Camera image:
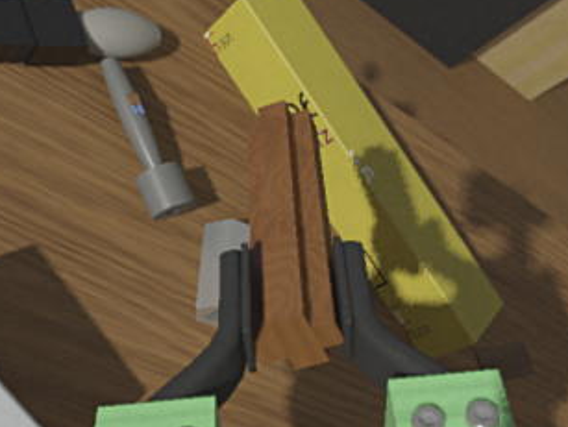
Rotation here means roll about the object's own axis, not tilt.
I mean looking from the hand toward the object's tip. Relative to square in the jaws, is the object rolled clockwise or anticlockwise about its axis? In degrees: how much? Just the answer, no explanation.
anticlockwise, 16°

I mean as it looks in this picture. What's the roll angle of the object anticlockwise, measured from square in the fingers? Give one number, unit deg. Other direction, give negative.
16
